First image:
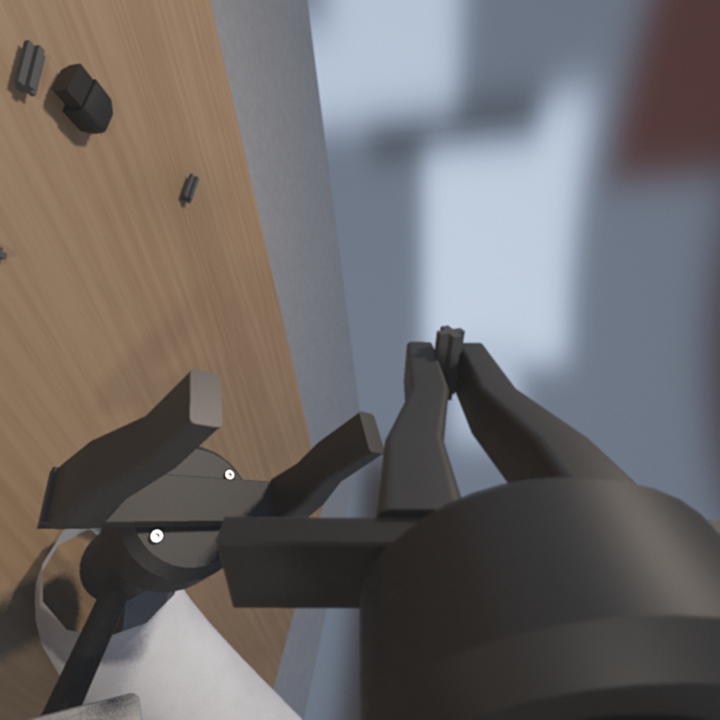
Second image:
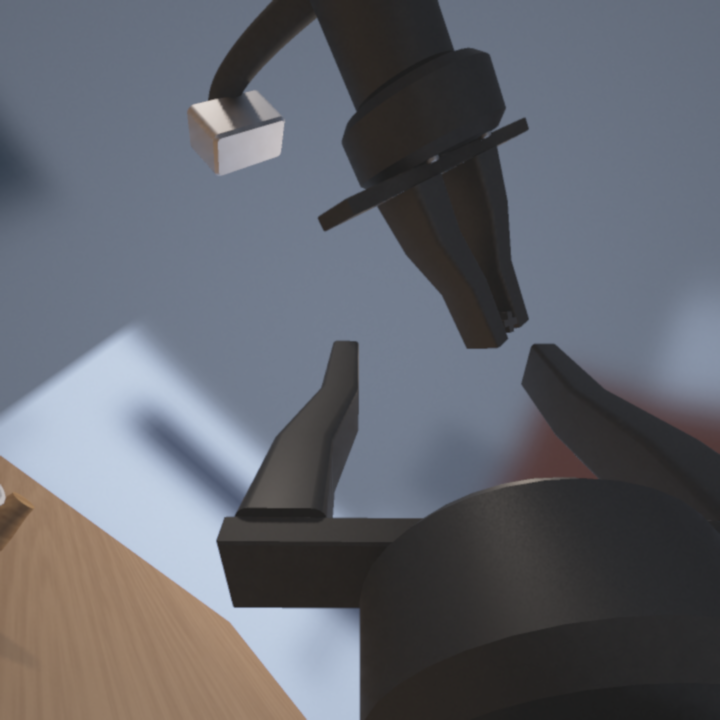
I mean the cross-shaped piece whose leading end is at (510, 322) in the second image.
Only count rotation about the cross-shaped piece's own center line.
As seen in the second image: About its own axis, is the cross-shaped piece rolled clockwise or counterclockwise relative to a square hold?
Clockwise
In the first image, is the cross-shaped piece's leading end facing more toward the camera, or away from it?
Away
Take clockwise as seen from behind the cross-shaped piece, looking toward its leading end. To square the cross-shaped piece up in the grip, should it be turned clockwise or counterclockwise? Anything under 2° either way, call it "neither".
Clockwise
